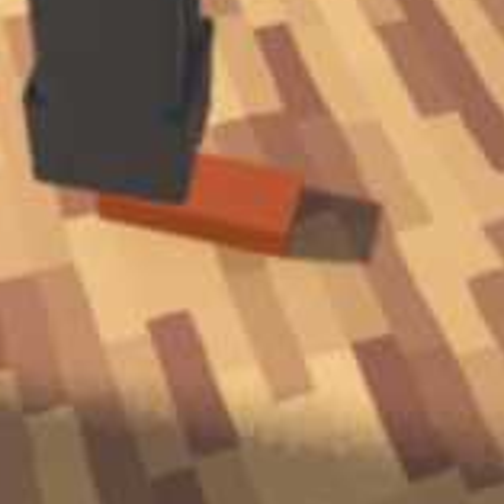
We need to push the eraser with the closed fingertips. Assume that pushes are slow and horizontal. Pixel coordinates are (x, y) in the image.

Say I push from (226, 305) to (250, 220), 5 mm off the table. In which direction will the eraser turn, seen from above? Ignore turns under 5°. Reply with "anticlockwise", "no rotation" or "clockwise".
anticlockwise
